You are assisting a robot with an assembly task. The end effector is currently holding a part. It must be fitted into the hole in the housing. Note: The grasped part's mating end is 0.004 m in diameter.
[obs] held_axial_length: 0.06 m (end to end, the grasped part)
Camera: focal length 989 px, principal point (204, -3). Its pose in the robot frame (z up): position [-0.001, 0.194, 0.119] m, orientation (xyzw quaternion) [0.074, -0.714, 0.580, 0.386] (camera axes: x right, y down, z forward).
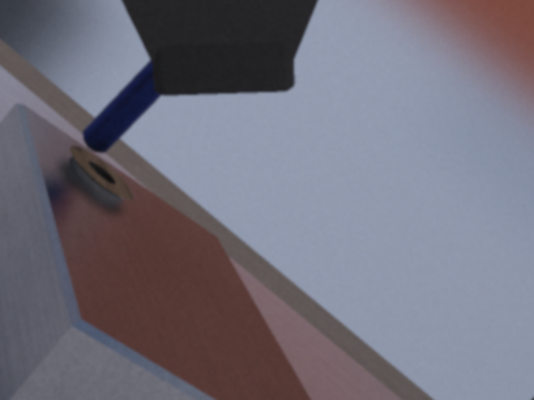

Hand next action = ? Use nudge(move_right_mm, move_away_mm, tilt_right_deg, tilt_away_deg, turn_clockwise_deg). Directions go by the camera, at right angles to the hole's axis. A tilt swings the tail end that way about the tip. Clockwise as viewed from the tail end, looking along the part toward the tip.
nudge(3.2, -0.7, -4, 14, 0)
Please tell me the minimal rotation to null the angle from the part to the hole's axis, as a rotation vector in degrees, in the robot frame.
[14, -3, 0]
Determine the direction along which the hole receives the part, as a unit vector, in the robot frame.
[0.00, 0.00, -1.00]
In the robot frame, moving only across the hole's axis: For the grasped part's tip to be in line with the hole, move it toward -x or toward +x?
-x
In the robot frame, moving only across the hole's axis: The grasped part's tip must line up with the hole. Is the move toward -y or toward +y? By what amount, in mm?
+y, 2 mm
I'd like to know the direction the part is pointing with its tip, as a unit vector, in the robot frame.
[-0.05, -0.25, -0.97]
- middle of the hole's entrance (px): (101, 172)
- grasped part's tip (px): (92, 144)
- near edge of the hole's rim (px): (99, 176)
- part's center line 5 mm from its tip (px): (117, 117)
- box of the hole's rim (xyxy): [88, 161, 115, 184]
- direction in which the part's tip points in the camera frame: [-0.66, 0.70, 0.27]
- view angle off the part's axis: 63.7°
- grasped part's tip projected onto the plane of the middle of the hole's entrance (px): (82, 155)
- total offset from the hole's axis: 3 mm
